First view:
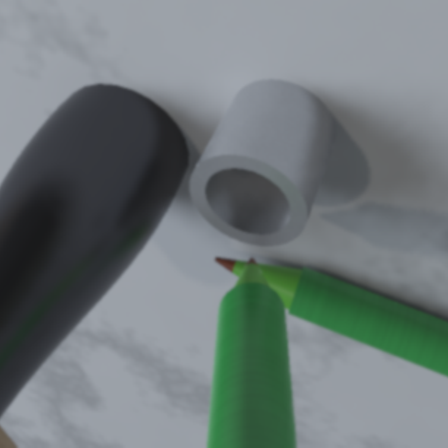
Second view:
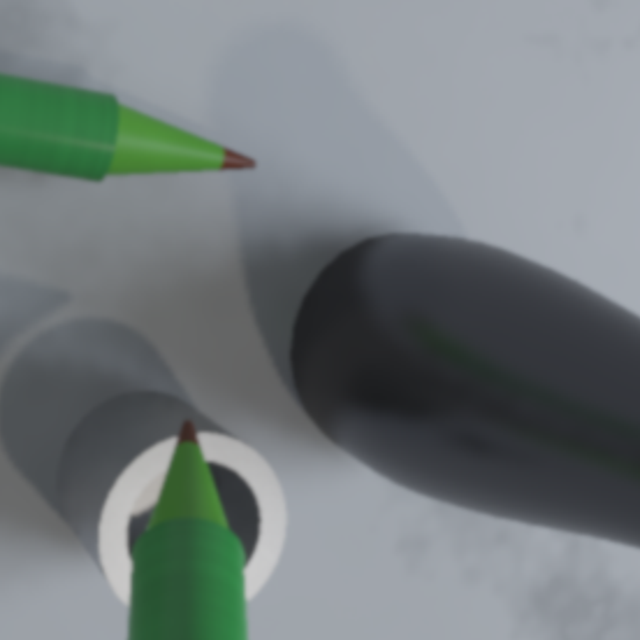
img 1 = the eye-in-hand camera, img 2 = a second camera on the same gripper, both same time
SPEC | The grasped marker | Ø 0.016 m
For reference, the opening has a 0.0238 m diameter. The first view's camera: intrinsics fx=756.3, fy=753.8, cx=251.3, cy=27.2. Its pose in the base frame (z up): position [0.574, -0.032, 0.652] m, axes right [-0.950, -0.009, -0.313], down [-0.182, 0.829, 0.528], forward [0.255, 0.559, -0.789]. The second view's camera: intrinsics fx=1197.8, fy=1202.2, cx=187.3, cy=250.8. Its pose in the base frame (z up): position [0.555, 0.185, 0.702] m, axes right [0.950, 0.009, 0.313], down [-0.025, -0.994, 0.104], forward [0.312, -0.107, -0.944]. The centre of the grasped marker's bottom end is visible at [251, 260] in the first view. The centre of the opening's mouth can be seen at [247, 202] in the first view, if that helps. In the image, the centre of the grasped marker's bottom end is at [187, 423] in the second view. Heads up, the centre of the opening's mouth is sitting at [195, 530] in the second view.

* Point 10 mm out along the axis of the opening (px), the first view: [234, 230]
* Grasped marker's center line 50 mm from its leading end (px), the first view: [251, 365]
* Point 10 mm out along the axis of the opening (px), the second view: [215, 550]
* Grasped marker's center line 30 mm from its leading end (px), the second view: [187, 563]
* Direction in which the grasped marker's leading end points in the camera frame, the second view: [0.00, -0.54, 0.84]
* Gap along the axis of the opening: 2.9 mm
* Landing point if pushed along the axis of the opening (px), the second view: [182, 419]
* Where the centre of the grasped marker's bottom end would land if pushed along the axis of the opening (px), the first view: [255, 252]
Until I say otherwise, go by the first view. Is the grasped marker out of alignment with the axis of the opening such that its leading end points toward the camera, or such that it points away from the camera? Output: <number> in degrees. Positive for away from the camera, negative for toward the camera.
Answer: 30.3
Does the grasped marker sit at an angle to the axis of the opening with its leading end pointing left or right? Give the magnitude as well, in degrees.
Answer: Left, 8.9°
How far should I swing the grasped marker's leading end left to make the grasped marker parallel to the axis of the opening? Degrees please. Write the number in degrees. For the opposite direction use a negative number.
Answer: -8.9
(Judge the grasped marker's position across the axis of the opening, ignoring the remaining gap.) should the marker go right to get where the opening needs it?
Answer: no
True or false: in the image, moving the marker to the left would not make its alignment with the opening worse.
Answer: True
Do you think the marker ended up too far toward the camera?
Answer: No
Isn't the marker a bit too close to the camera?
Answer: No
